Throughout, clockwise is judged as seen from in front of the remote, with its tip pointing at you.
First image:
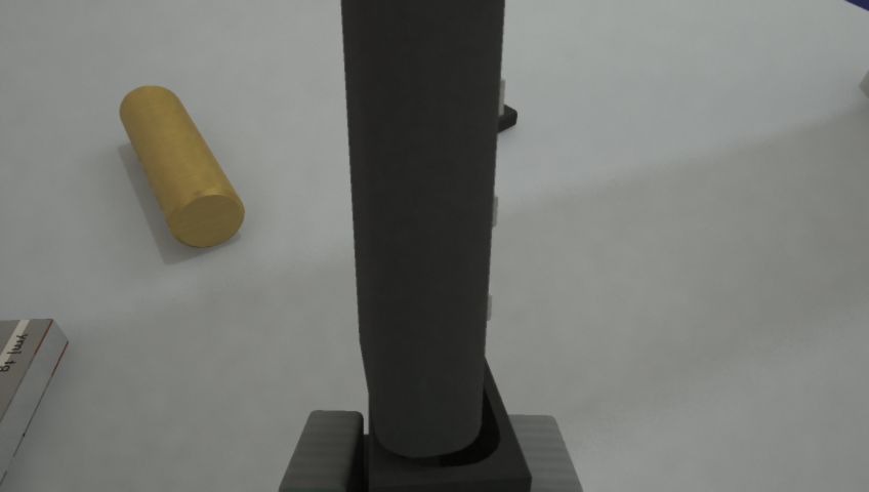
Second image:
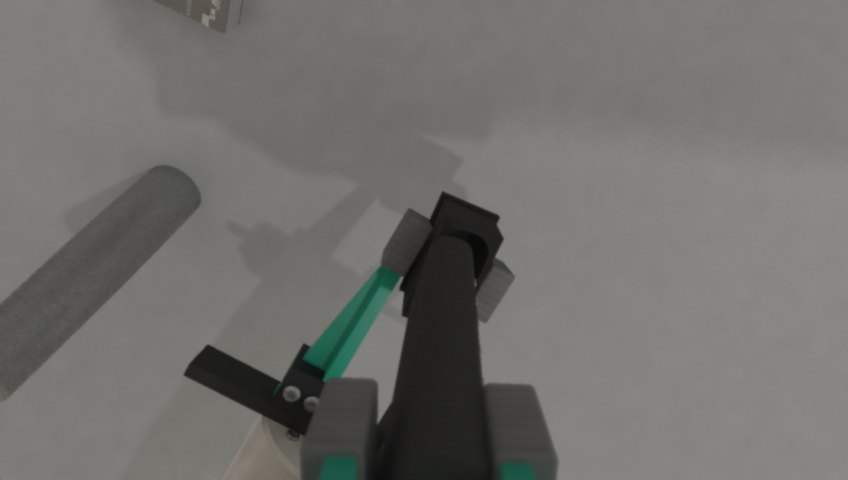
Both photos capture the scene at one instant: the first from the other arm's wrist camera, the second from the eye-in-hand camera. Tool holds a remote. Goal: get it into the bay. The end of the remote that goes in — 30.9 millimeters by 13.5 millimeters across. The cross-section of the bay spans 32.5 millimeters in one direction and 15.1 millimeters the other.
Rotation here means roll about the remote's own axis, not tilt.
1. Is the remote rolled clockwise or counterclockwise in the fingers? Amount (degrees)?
counterclockwise, 16°
